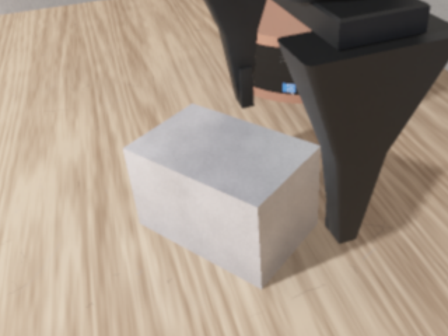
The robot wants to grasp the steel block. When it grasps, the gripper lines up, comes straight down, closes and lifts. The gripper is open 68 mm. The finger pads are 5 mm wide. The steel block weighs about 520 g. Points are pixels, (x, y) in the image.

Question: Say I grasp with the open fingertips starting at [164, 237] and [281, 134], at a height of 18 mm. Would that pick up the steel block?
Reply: Yes
